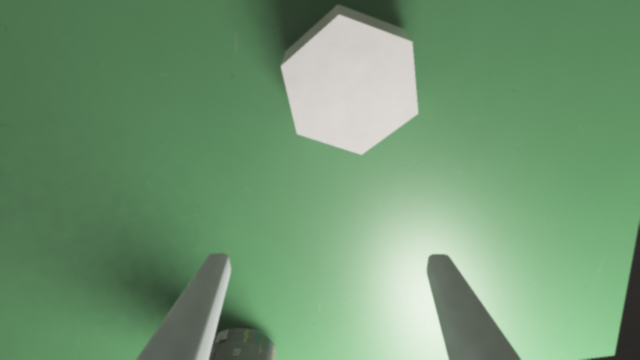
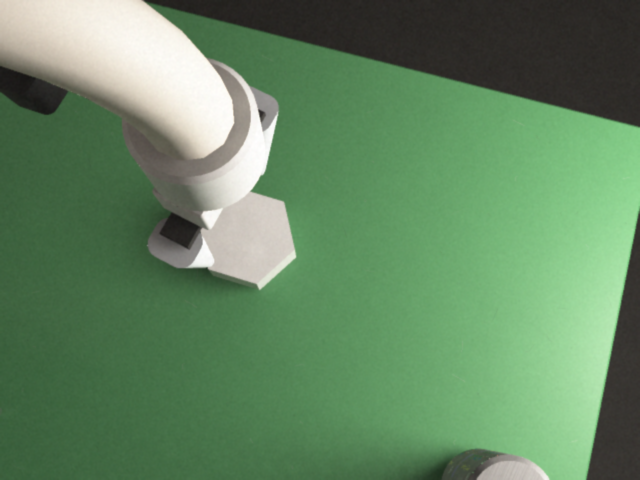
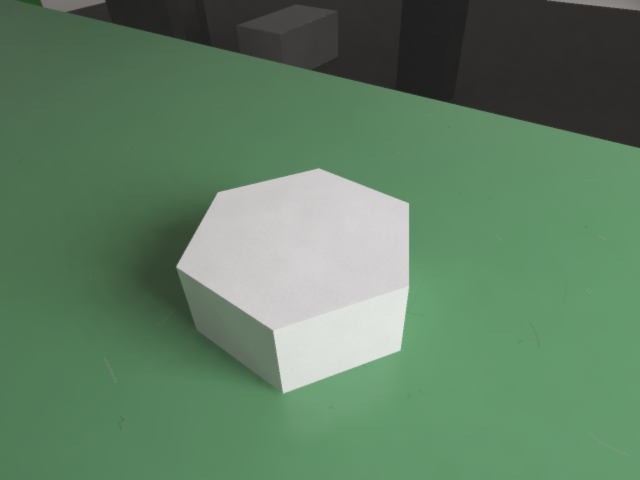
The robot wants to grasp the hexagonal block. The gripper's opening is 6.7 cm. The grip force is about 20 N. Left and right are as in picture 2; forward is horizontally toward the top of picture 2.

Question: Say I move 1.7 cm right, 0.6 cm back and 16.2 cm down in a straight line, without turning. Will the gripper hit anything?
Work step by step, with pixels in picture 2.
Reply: Path of the gripper's tip: (232, 214) to (270, 265)
Height above the table: 17.5 cm to 1.2 cm
After 14.2 cm, a finger hits the hexagonal block at (280, 223).
Answer: Yes
